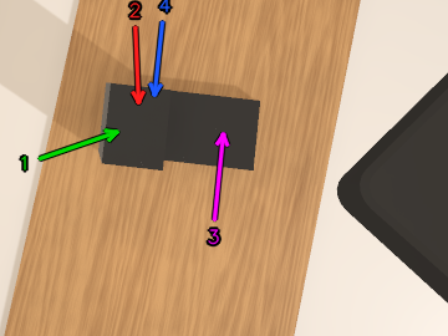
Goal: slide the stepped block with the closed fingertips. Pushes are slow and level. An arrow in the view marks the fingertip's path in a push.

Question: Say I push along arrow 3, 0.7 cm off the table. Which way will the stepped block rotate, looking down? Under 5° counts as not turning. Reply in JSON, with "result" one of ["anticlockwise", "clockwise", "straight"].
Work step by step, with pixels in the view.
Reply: The push goes from [214, 219] to [223, 134].
In the view, it goes mostly up.
The center of mass is at [150, 124].
The push's line passes right of the center of mass.
Pushing up, right of the center of mass, turns it counterclockwise.
Answer: {"result": "anticlockwise"}
